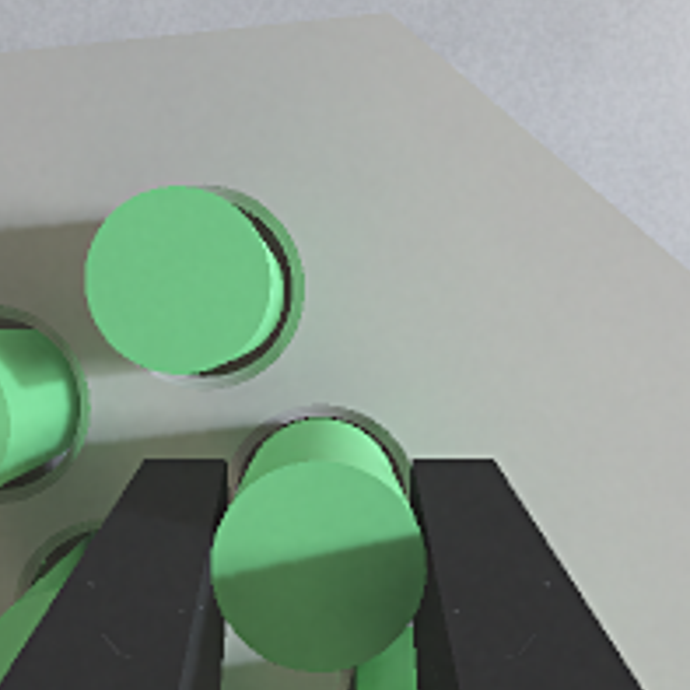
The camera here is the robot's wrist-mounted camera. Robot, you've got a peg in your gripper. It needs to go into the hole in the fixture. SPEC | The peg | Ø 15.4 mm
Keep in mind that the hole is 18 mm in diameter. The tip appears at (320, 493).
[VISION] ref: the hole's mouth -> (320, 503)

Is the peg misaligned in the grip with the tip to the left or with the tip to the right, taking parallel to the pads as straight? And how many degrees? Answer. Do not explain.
0°

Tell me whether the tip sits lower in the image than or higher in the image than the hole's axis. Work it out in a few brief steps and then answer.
Tip at (320, 493), hole at (320, 503)
Gap along the axis ≈ 1.1 mm
Pushed straight in, it lands at (320, 492)
Its miss has a component of 11.8 px toward the top of the picture
Scale that way ≈ 9.59 px/mm
Offset = 11.8 / 9.59 = 1.2 mm
=> higher

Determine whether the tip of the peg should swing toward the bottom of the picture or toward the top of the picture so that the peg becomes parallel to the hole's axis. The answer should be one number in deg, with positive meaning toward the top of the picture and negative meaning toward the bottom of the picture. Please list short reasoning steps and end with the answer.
Tip at (320, 493)
30 mm back along its center line: (319, 543)
If it were straight, that would be at (320, 543)
The difference has a component of 0.1 px toward the top of the picture
At about 12.45 px/mm, that's 0.1 / 12.45 = 0.0 mm
Its rear end leans asin(0.0 / 30) = 0° that way
=> 0
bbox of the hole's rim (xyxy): [233, 417, 406, 588]
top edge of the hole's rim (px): (320, 417)
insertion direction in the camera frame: [0.00, -0.14, 0.99]
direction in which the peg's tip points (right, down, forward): [0.00, -0.14, 0.99]
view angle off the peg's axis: 8°
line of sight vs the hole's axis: 8°
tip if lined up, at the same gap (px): (320, 505)
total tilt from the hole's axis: 0°
